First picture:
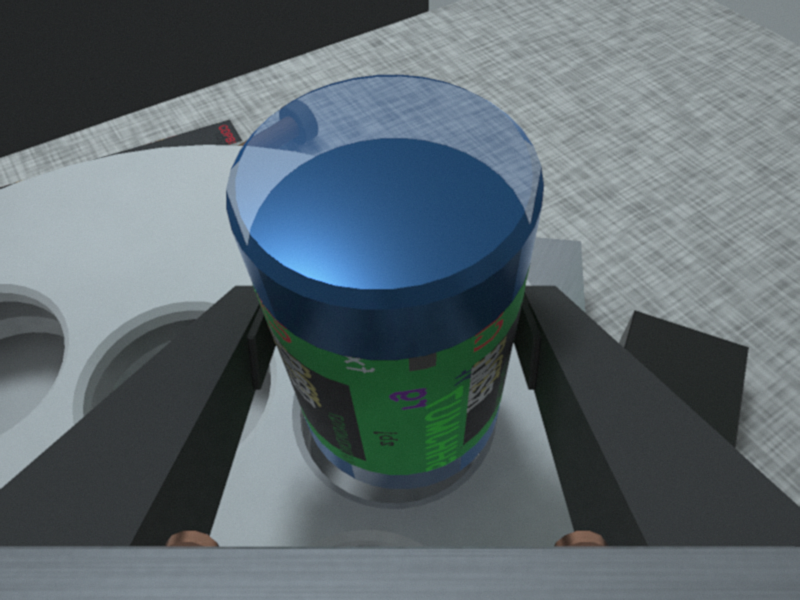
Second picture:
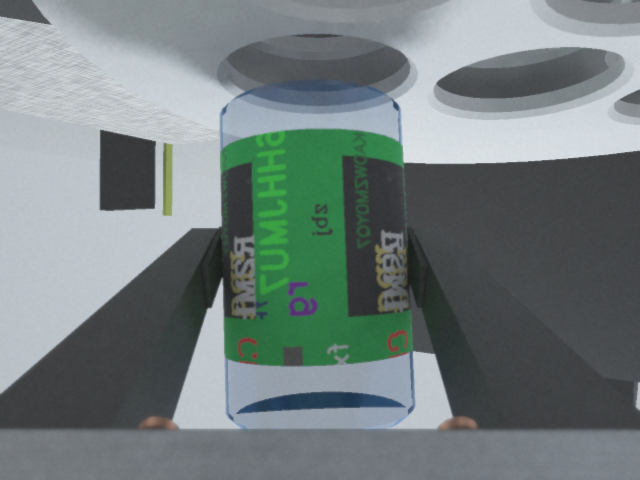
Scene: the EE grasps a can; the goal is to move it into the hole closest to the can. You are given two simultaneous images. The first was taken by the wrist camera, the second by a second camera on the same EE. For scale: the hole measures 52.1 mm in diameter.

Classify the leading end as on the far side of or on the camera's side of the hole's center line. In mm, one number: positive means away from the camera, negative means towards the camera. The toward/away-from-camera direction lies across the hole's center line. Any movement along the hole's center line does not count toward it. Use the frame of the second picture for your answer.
-1.6
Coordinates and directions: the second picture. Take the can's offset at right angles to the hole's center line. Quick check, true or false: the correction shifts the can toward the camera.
False
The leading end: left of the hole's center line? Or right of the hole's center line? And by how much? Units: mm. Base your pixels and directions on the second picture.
2.1 mm left
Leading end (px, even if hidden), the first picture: (401, 396)
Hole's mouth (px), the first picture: (394, 405)
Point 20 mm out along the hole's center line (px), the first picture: (393, 371)
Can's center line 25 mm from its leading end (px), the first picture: (398, 349)
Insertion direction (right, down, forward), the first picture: [0.00, 0.56, 0.83]
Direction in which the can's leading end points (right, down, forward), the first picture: [0.04, 0.56, 0.83]
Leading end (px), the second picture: (310, 112)
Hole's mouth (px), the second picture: (317, 81)
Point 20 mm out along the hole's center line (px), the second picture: (317, 150)
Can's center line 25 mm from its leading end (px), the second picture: (313, 200)
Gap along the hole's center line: 9.4 mm
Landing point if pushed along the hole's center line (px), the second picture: (310, 79)
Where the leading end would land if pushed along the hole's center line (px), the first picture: (401, 411)
